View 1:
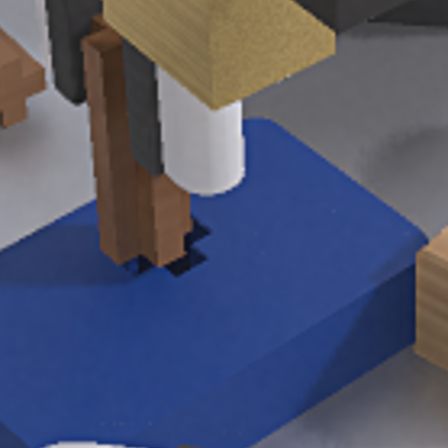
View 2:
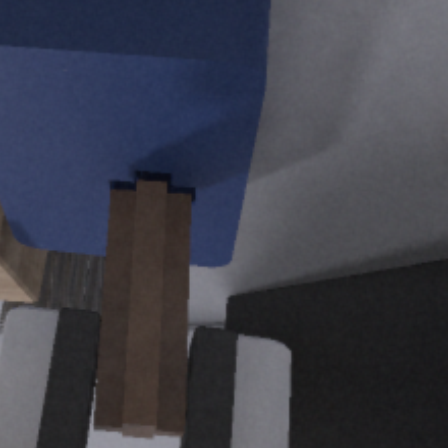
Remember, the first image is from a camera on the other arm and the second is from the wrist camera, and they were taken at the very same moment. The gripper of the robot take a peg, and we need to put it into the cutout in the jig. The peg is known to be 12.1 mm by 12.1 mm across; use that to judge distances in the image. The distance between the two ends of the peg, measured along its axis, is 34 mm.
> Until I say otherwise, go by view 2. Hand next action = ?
Tilt the peg's tail end 4° left and 3° to the near side, pivoting on its tip. Roll it 3° counterclockwise, as seen from its tail end. Shift the peg 2.7 mm to the far side. Then slide it straight in.
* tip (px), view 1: (146, 240)
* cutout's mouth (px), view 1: (162, 243)
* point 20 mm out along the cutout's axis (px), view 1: (153, 132)
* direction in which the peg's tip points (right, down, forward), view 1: [0.02, 0.84, 0.54]
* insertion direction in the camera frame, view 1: [0.01, 0.79, 0.61]
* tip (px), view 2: (150, 197)
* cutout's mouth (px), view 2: (153, 192)
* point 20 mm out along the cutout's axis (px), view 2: (138, 314)
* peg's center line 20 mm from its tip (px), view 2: (143, 326)
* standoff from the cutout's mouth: 2.3 mm
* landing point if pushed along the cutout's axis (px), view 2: (152, 184)
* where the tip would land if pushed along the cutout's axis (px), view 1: (147, 252)

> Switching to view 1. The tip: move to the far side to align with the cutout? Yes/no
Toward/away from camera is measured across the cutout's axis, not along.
yes

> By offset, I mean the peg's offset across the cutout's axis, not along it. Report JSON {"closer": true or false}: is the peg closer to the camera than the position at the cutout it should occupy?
{"closer": true}
